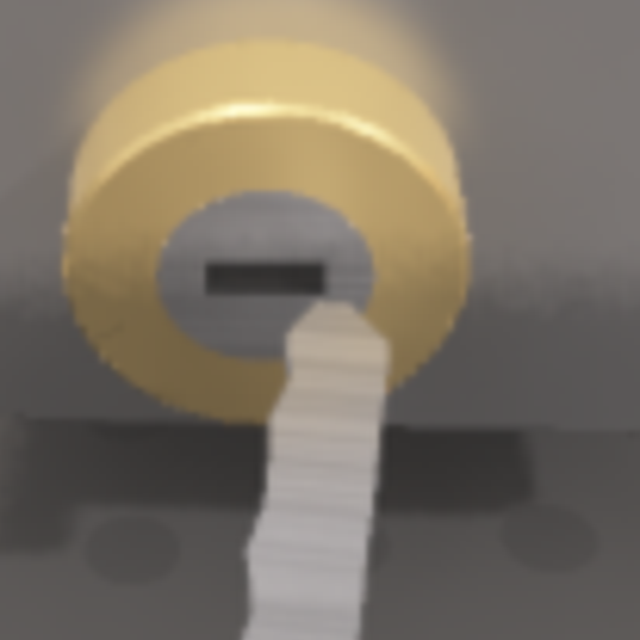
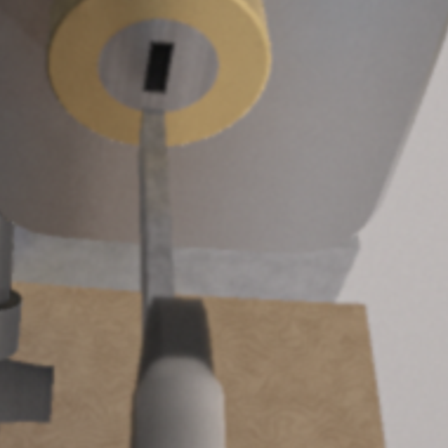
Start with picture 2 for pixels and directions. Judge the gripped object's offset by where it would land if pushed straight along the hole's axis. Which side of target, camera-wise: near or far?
Far.
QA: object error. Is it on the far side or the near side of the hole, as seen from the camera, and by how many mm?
Far side, 4 mm
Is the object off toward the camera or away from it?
away
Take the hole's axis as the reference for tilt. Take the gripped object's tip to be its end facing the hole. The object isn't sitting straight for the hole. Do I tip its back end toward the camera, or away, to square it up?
Away
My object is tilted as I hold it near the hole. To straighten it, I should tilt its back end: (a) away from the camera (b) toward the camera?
a
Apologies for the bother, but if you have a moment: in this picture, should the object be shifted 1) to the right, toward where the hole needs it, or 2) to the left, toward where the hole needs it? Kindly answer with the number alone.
1
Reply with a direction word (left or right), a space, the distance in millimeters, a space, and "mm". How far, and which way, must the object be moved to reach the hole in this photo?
right 1 mm
